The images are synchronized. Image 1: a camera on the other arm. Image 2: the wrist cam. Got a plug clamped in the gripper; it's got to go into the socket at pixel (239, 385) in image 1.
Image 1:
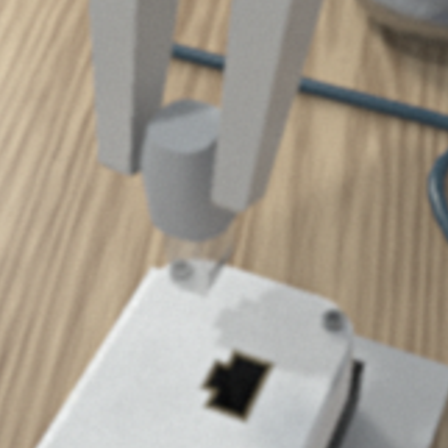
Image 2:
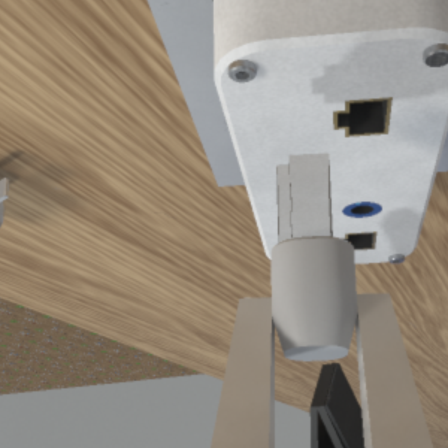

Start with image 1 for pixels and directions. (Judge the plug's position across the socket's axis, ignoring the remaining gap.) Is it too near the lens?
No
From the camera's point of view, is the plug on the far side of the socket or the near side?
The far side
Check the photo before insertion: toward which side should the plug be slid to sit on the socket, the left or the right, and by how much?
The right, 4.2 mm
